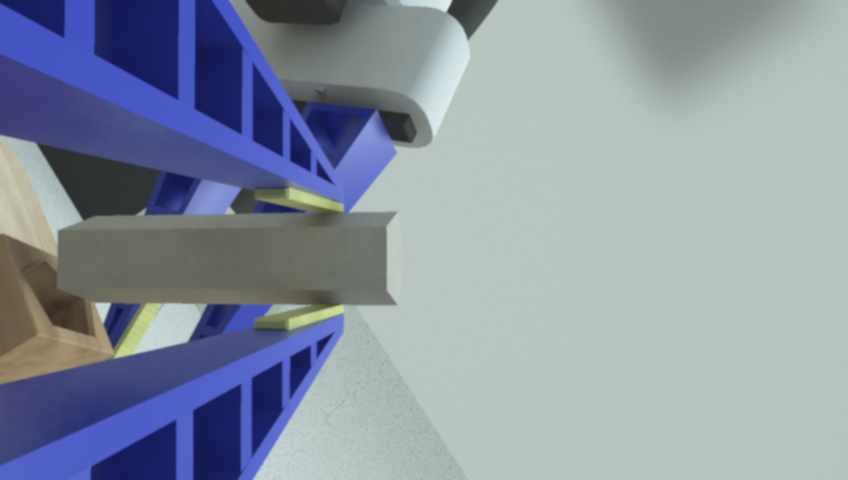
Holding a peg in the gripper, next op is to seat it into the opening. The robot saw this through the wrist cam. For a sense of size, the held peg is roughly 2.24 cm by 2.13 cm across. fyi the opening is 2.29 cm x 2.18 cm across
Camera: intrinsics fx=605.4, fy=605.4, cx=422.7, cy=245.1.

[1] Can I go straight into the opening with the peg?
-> No. Tilt the peg's back end 26.9 degrees up in the image and 20.6 degrees farther from the camera, pivoting on its leading end. Move the peg 0.005 m down in the image. Then slide it straight in.

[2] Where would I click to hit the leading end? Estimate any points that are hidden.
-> (85, 259)

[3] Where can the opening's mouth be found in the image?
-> (62, 296)

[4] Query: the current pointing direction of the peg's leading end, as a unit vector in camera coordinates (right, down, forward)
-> [-0.99, 0.01, 0.15]

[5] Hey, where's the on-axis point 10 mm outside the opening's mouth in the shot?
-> (97, 275)

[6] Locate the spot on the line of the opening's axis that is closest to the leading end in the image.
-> (98, 274)

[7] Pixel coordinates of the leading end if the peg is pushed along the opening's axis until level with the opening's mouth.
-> (49, 281)
